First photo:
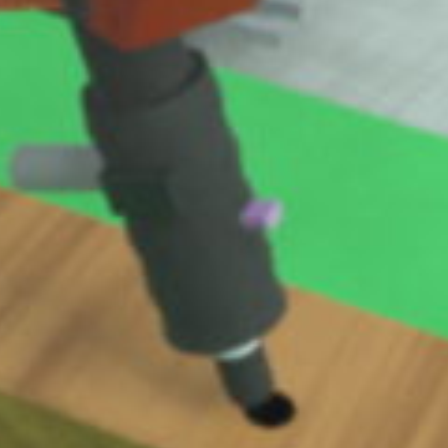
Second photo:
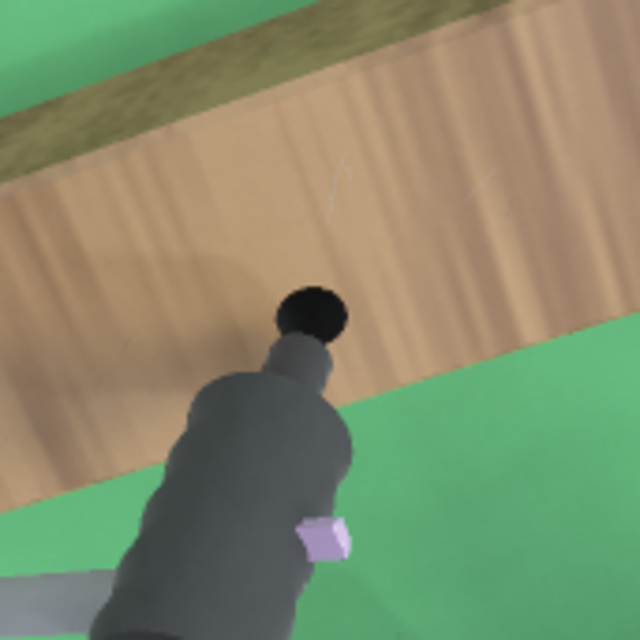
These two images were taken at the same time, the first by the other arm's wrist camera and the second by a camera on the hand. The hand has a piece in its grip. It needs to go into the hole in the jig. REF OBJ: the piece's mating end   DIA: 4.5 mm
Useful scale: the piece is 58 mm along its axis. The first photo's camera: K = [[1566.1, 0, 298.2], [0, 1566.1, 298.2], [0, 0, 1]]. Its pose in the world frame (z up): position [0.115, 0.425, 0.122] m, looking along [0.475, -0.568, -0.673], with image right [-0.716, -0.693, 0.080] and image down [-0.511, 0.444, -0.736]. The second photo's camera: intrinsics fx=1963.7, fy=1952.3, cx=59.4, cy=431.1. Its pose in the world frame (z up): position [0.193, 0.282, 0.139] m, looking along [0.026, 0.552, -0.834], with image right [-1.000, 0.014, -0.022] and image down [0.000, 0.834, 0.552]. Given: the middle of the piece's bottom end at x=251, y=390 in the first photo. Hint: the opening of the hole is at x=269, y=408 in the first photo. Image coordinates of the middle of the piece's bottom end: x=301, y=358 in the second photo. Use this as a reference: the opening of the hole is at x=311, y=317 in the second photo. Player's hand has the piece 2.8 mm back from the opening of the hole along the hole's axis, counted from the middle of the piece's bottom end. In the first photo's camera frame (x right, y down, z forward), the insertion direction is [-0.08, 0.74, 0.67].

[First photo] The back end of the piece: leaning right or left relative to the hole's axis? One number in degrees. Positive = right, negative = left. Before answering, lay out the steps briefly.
Leading end at x=251, y=390
30 mm back along its center line: x=151, y=100
If it were straight, that would be at x=275, y=116
The difference has a component of 127.1 px left
At about 12.98 px/mm, that's 127.1 / 12.98 = 9.8 mm
Its back end leans asin(9.8 / 30) = 19° that way, so its leading end points right
Final answer: -19
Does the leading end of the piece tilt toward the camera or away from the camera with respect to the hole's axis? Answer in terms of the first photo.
toward
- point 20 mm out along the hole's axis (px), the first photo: x=285, y=240
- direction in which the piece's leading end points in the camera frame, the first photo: [0.25, 0.79, 0.56]
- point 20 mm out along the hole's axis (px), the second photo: x=339, y=481
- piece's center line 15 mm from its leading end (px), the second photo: x=244, y=500
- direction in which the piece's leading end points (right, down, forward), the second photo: [0.33, -0.64, 0.70]
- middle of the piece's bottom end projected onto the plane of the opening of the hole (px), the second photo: x=298, y=337
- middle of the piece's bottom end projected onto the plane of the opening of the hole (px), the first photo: x=249, y=412
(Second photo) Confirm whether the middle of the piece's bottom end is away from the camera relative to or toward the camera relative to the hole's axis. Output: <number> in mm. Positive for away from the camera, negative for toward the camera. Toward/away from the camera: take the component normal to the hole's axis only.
1.4
